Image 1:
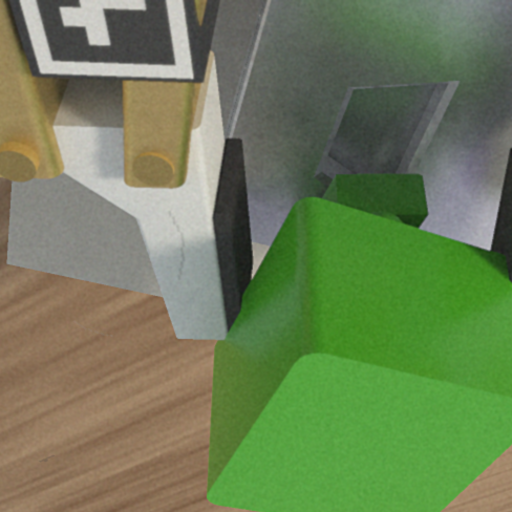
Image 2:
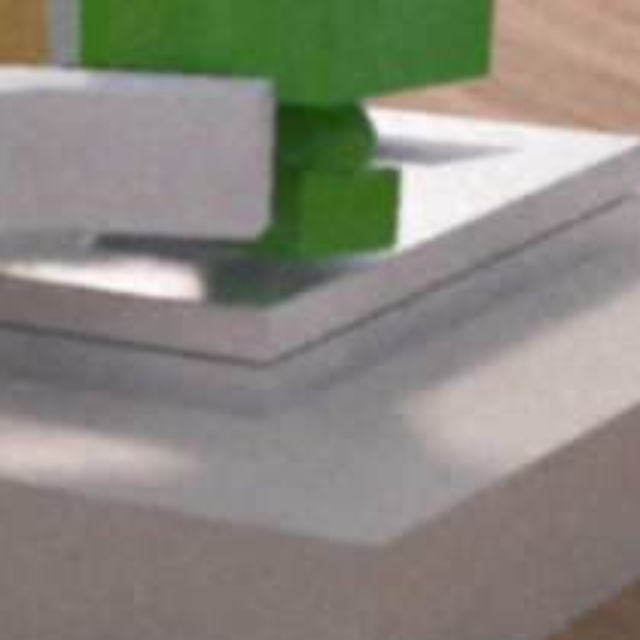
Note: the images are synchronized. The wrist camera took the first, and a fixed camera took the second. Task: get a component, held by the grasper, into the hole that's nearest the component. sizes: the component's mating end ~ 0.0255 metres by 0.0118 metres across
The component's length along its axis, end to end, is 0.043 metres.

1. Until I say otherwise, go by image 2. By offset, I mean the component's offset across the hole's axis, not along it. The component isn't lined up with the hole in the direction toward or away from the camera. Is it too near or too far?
Too near
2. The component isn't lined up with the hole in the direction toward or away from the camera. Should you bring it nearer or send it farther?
Farther
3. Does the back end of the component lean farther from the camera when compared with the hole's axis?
yes
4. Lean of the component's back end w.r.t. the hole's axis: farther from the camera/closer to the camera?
farther
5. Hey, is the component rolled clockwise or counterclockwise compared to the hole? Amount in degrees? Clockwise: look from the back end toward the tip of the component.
7 deg clockwise
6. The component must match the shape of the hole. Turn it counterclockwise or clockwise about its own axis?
counterclockwise
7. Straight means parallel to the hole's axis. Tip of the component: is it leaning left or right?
Left.
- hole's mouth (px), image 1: x=376, y=147
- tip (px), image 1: x=349, y=217
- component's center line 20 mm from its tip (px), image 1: x=357, y=316
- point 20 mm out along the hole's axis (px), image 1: x=377, y=243
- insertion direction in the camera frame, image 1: [-0.02, -0.76, 0.66]
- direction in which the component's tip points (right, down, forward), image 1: [-0.08, -0.77, 0.64]
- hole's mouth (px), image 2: x=171, y=241
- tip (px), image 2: x=274, y=243
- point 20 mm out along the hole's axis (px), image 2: x=172, y=64
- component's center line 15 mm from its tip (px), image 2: x=281, y=107
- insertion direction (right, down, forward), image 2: [0.05, 0.89, 0.45]
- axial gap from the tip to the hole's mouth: 1.3 mm
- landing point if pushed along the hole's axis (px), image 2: x=273, y=255
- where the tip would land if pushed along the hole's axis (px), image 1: x=349, y=212
